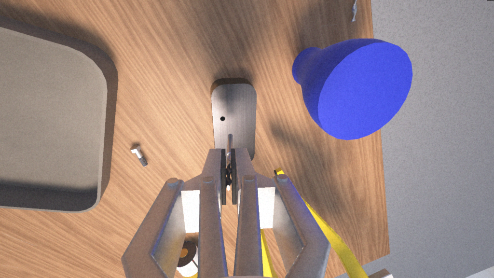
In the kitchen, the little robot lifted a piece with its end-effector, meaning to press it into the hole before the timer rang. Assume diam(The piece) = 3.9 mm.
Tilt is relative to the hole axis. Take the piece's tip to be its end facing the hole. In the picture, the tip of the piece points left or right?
right
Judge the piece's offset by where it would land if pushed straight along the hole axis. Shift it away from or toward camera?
Toward
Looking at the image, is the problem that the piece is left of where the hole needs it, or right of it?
It's right of it.
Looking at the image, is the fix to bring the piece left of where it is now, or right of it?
The fix is to bring it left.
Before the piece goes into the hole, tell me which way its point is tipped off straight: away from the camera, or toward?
Away
